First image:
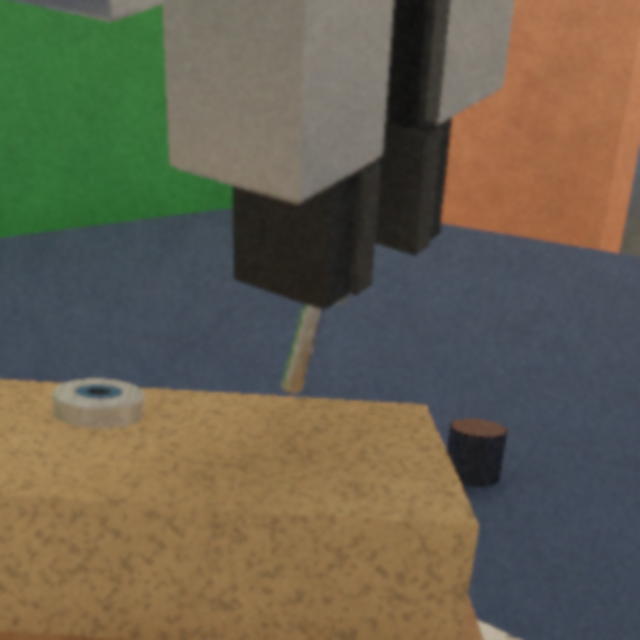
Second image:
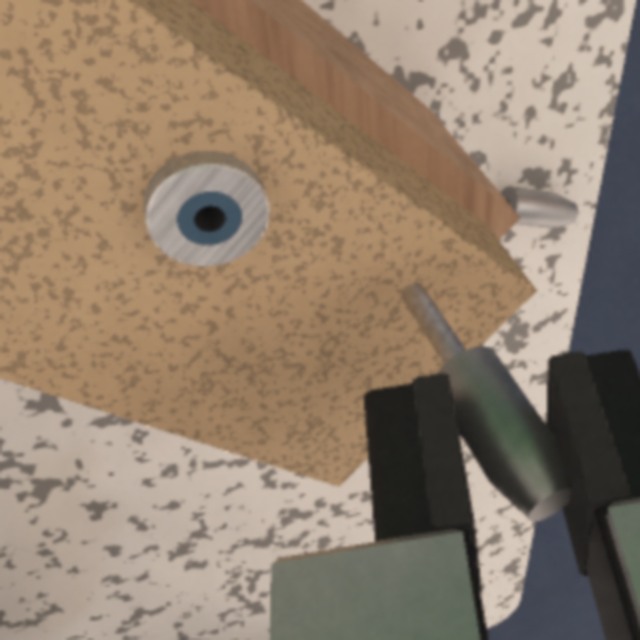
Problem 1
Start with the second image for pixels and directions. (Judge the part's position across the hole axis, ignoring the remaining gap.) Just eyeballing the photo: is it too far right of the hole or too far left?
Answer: It's too far right.

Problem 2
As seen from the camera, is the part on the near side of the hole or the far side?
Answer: far

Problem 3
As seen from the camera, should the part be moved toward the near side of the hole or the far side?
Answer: near

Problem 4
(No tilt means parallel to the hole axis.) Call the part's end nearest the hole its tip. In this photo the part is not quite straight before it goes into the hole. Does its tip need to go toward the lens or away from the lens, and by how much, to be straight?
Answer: Away from the lens, 10°

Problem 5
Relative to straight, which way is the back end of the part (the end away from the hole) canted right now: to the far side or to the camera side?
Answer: Far side

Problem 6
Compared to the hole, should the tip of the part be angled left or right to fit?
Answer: Right.
